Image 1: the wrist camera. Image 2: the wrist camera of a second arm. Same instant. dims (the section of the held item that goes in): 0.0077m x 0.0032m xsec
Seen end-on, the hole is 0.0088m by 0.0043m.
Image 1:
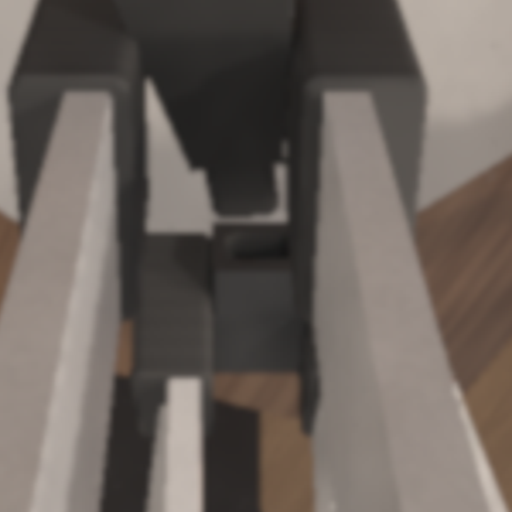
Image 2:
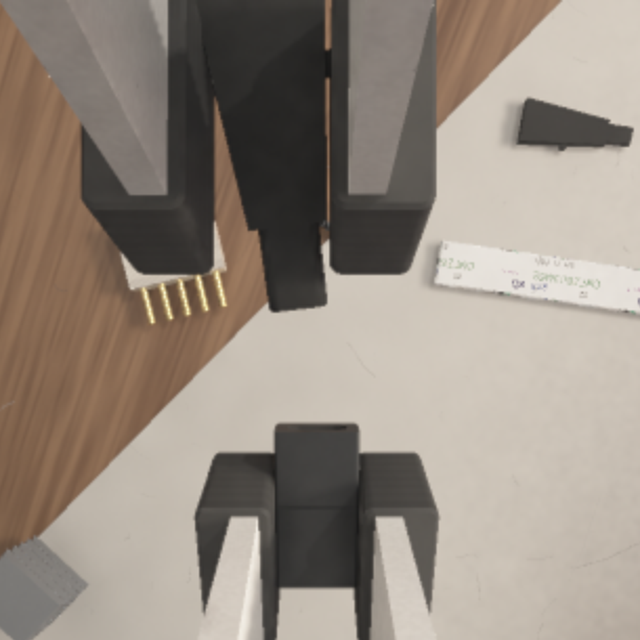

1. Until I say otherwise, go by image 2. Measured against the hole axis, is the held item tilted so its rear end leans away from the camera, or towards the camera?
towards

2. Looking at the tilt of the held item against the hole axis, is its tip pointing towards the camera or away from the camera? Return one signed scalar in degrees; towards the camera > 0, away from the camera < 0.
-8.0

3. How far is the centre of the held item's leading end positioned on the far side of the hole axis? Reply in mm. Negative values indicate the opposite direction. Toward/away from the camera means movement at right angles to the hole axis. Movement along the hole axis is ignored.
-7.5

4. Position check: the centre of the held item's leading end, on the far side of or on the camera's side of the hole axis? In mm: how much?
7.5 mm to the camera's side

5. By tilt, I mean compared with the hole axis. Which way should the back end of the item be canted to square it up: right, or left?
It should be canted right.

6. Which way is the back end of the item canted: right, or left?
It's canted left.

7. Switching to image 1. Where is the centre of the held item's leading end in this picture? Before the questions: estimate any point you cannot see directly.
(246, 206)

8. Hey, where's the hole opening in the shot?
(260, 245)

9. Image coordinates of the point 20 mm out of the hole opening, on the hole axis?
(265, 137)

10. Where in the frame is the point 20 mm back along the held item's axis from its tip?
(226, 99)

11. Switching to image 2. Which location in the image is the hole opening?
(316, 427)

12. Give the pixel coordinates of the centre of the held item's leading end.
(298, 308)

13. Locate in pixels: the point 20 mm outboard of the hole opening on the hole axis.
(316, 285)

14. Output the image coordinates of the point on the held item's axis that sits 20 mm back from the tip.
(277, 137)

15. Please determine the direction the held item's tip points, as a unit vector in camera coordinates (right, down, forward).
[0.12, 0.91, 0.40]

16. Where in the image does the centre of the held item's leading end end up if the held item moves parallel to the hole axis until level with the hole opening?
(299, 436)

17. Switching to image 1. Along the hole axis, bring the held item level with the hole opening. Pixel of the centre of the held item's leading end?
(243, 295)
